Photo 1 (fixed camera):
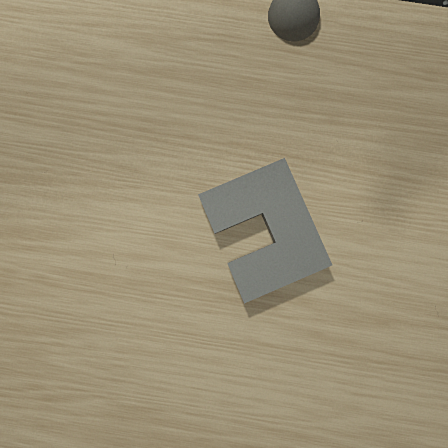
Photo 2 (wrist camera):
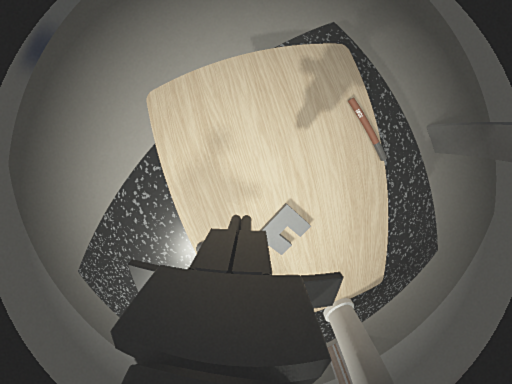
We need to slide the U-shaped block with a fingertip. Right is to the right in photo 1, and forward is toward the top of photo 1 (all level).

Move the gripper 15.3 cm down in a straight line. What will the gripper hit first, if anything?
The table
